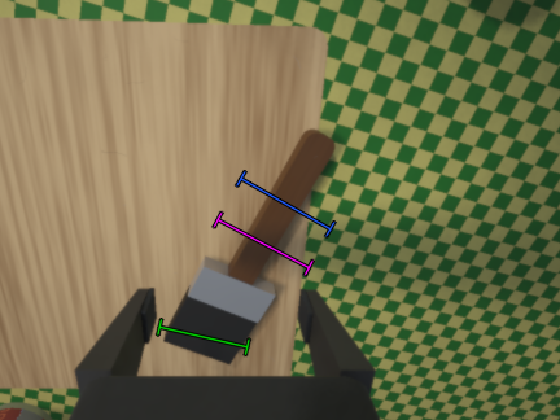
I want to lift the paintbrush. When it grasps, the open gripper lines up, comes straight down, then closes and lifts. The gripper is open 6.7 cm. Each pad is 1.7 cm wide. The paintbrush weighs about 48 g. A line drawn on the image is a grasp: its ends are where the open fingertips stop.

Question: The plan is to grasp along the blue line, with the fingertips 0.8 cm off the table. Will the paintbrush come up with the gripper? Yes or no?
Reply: Yes
